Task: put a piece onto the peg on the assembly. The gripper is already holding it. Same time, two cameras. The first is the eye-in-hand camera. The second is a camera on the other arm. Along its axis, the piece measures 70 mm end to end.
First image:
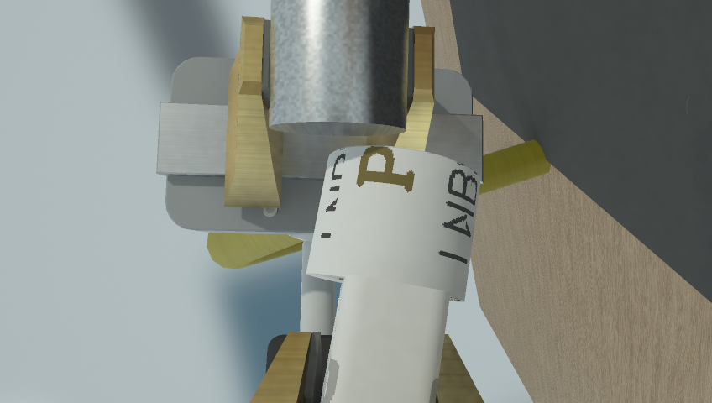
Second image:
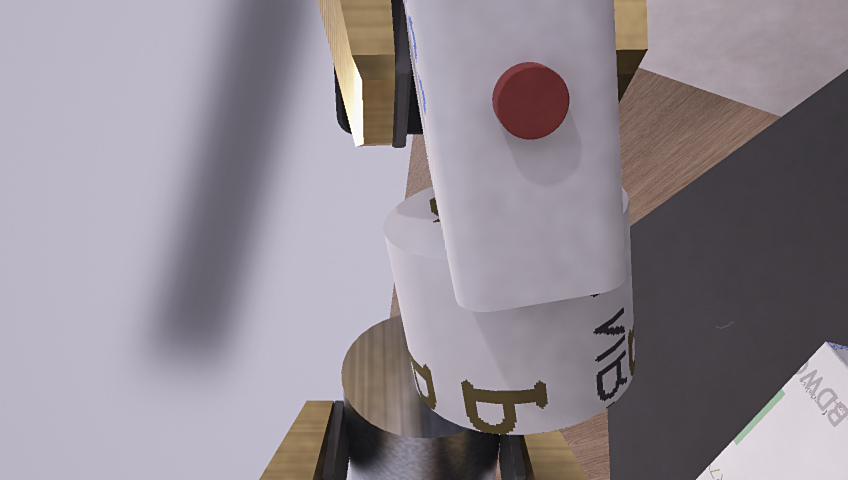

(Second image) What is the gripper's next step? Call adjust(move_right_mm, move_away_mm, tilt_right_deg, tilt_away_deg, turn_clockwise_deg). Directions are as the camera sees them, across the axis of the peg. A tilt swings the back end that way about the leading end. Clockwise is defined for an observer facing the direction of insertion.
adjust(-13.1, 3.4, 11, -11, 0)
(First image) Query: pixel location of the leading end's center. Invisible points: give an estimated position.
[403, 170]
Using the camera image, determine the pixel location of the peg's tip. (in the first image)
[338, 129]
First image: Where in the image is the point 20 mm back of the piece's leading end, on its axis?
[386, 276]
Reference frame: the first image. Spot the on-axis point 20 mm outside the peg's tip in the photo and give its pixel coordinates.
[335, 243]
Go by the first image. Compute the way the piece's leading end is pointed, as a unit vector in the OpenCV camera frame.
[0.17, -0.97, 0.19]
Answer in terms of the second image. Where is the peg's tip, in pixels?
[424, 368]
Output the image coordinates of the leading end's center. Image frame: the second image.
[521, 361]
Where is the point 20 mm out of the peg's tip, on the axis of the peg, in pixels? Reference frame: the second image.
[426, 258]
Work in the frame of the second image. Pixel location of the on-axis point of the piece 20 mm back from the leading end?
[503, 222]
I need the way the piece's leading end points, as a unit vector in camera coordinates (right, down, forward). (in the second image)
[0.16, 0.91, 0.39]
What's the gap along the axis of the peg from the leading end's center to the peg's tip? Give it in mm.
6.7 mm
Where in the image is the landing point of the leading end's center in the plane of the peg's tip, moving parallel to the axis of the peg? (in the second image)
[516, 395]
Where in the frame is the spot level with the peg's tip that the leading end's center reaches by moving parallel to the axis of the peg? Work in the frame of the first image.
[404, 134]
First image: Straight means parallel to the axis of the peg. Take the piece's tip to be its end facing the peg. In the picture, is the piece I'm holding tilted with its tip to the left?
No
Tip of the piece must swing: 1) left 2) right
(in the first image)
1
